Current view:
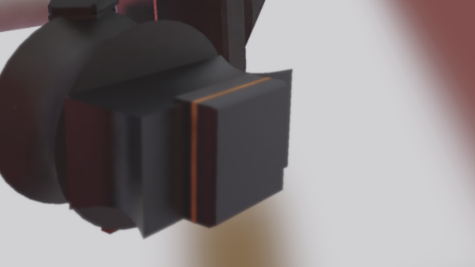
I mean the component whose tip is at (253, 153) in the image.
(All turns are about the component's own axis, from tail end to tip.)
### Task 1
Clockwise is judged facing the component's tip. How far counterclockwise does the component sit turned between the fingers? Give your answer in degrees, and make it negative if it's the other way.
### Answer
-4.3
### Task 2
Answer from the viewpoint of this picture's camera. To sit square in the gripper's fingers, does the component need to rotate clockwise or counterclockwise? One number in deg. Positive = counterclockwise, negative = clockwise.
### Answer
4.3
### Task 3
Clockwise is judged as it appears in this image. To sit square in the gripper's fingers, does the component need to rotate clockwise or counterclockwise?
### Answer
counterclockwise
